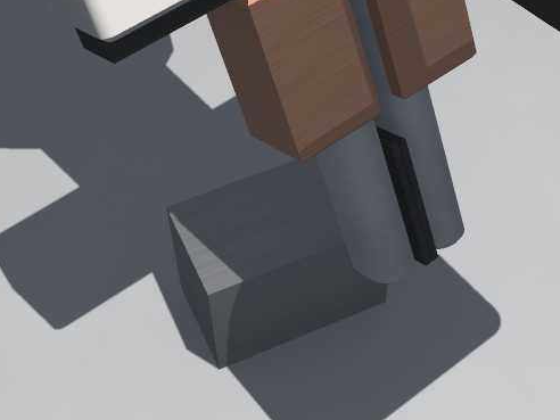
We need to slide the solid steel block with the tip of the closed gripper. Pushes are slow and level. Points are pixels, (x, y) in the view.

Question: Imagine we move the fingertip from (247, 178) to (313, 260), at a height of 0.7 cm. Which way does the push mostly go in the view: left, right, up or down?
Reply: down

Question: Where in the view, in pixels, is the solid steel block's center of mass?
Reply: (281, 256)

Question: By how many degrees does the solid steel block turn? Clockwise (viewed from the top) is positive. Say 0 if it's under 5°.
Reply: 16
